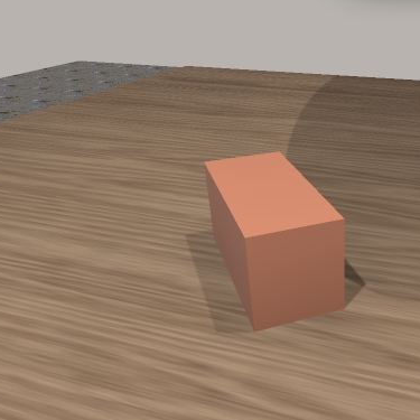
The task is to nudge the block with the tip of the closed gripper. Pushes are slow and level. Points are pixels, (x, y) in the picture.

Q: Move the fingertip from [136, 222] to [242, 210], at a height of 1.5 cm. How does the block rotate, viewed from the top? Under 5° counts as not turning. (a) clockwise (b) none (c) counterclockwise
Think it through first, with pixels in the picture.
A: In the picture, it goes mostly right.
The center of mass is at [268, 229]. Projected to the push's height, it's at [269, 241].
The push's line passes above the center of mass.
Pushing right, above the center of mass, turns it clockwise.
Answer: a
